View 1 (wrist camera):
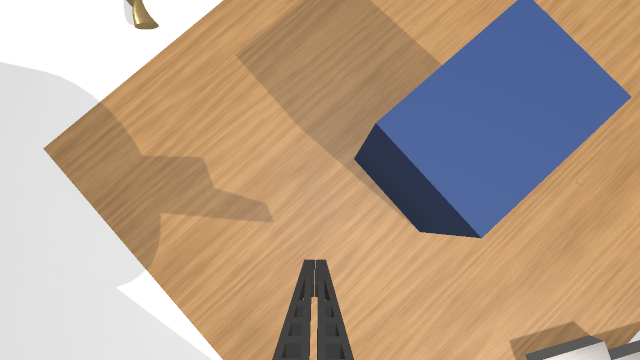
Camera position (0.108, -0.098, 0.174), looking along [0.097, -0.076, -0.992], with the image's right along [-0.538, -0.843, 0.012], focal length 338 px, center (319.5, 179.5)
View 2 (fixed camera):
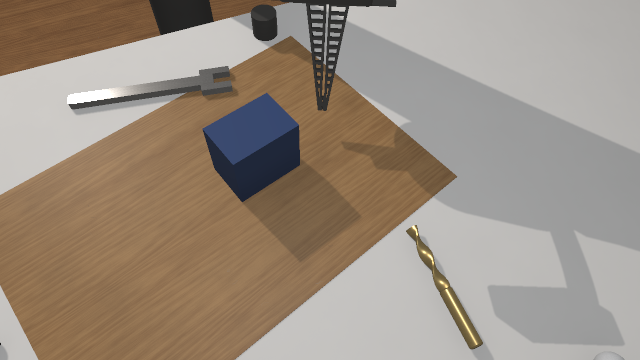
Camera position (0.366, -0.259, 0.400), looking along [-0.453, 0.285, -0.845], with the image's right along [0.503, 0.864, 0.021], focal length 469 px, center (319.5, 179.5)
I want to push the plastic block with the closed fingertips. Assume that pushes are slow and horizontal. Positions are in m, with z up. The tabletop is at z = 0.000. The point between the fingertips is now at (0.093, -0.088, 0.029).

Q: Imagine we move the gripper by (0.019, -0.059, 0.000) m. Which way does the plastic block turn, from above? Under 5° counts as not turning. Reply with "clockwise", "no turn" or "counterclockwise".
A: clockwise
